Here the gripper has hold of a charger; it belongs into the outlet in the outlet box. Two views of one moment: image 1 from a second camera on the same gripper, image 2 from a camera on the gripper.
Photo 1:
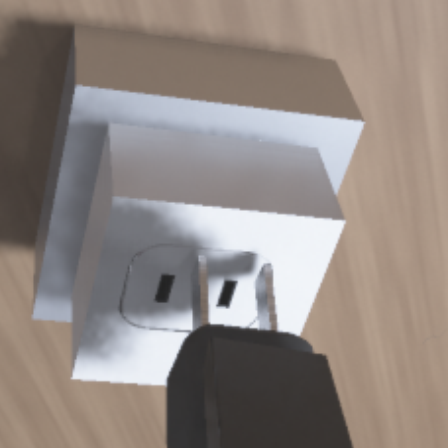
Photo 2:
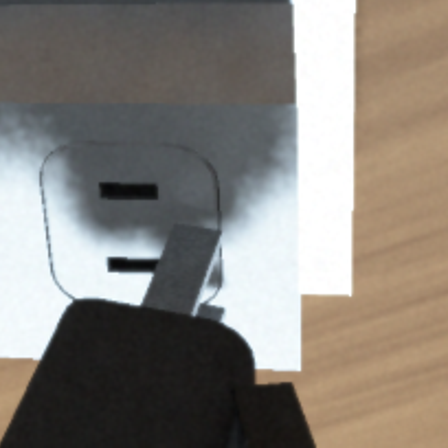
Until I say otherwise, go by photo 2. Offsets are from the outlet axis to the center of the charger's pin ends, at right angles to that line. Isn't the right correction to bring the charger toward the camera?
Yes

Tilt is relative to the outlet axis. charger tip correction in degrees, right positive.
-12.0

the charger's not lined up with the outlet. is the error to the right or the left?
to the right

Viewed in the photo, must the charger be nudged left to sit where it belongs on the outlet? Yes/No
Yes

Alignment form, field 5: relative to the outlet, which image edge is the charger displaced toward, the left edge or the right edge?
Right edge
